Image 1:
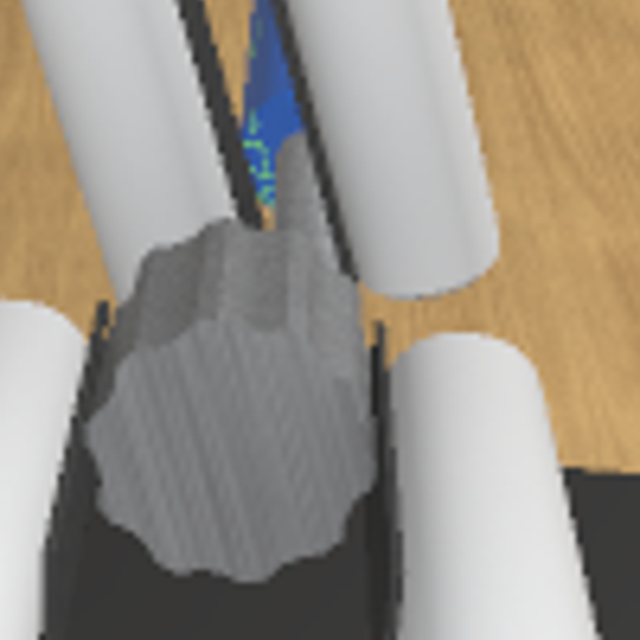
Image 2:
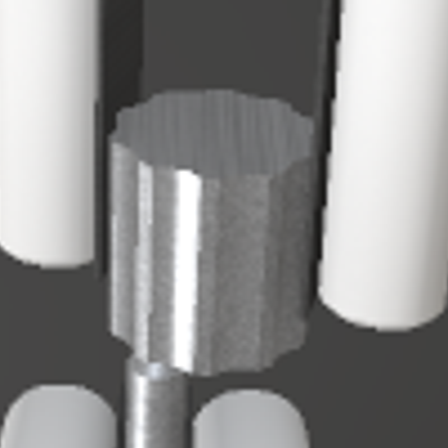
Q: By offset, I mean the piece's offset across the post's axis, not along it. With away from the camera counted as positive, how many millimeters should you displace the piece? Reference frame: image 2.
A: 1.4 mm
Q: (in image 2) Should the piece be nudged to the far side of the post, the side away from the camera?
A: Yes
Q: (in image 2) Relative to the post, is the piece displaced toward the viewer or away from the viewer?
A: Toward the viewer
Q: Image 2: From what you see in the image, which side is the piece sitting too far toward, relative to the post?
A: The right
